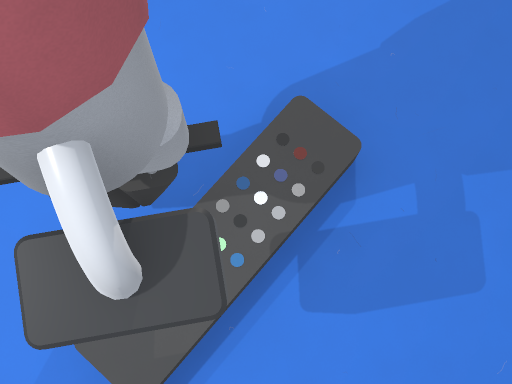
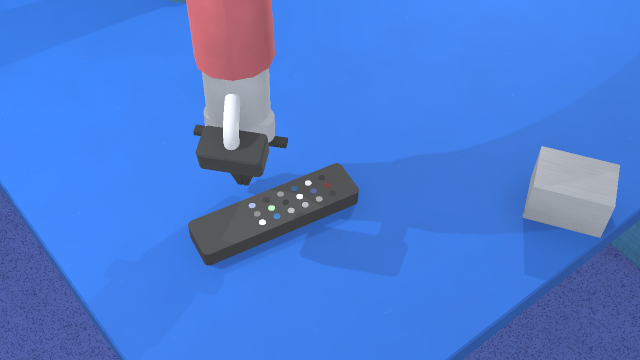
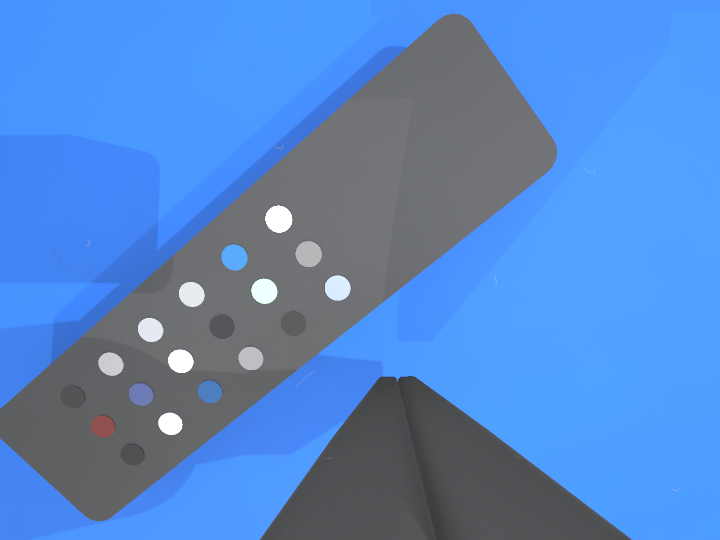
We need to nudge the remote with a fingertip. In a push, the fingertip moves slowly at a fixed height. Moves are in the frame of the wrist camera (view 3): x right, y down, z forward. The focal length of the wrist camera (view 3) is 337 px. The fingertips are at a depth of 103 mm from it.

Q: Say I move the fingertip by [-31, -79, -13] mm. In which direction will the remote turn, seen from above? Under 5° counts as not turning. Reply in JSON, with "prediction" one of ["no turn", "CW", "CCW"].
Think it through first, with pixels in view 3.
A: The push goes from [397, 393] to [287, 116].
In view 3, it goes mostly up.
The center of mass is at [263, 292]. Projected to the push's height, it's at [260, 295].
The push's line passes right of the center of mass.
Pushing up, right of the center of mass, turns it counterclockwise.
Answer: {"prediction": "CCW"}

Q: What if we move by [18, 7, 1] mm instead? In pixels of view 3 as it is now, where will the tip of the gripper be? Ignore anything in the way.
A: [454, 416]
